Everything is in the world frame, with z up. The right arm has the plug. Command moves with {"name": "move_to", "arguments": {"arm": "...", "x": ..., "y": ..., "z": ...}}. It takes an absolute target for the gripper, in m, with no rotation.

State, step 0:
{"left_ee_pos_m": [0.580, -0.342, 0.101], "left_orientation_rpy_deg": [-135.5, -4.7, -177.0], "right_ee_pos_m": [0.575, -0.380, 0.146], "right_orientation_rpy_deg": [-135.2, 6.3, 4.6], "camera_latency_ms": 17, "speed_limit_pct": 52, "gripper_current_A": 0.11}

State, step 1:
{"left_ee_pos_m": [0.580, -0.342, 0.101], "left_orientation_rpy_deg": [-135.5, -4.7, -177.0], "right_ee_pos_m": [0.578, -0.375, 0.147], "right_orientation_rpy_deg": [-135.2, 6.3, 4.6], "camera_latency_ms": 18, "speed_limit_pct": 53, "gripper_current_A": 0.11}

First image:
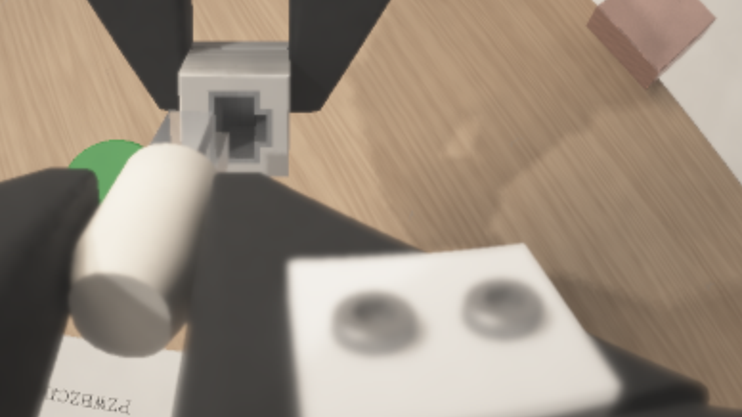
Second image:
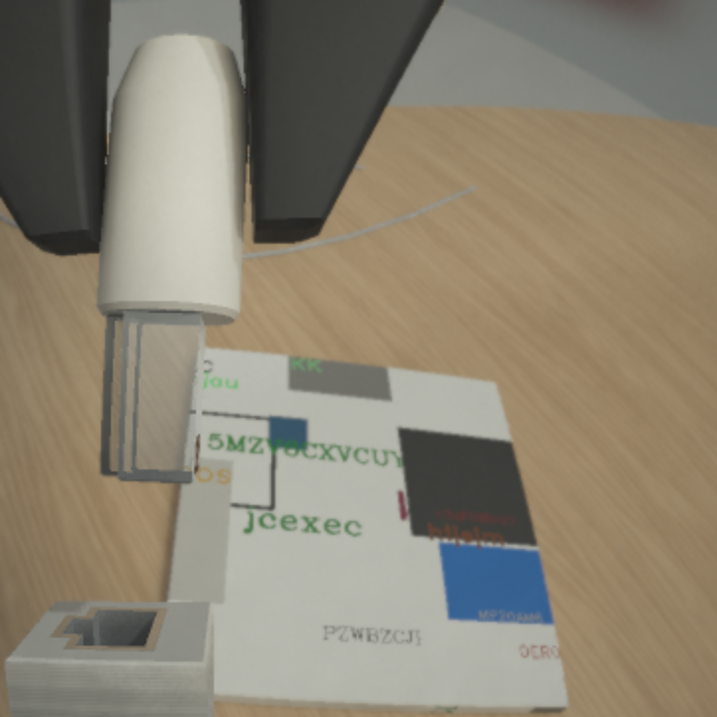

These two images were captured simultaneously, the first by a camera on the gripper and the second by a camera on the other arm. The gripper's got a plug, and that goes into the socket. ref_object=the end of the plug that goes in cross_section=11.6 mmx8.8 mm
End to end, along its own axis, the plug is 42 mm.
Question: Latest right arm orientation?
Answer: [-135.2, 6.3, 4.6]
